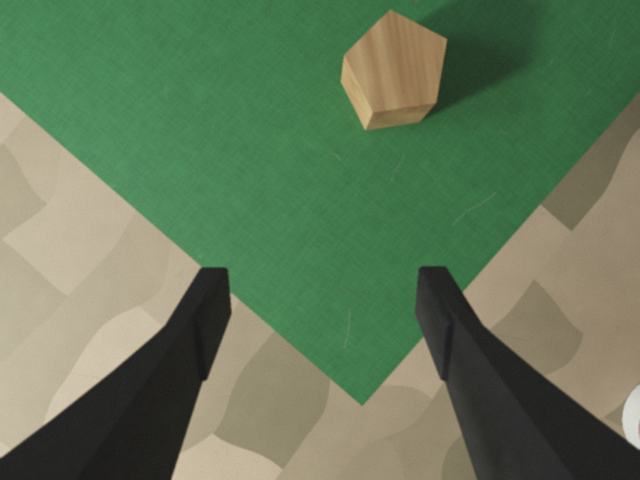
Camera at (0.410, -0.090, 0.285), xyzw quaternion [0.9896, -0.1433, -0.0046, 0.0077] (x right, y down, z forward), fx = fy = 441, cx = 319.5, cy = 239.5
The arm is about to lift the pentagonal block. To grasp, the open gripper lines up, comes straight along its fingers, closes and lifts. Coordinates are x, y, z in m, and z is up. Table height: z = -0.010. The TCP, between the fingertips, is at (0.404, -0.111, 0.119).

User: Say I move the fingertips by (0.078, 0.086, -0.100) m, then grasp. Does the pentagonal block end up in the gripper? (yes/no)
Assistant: yes

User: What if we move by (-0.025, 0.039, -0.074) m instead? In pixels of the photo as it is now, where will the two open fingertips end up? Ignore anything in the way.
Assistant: (193, 217) and (322, 217)

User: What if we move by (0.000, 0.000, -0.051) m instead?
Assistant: (251, 277) and (394, 276)

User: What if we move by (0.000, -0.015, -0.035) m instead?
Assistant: (255, 313) and (408, 312)

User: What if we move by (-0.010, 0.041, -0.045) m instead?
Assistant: (206, 203) and (352, 203)
